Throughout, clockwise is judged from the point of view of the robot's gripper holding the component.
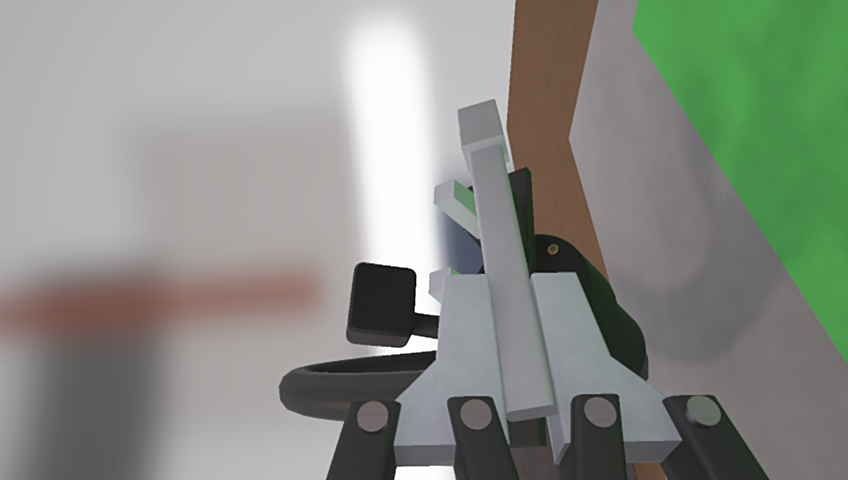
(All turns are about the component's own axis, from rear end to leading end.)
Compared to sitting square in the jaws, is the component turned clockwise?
no
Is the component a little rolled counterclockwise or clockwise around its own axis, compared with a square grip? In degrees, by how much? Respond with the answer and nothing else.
counterclockwise, 17°
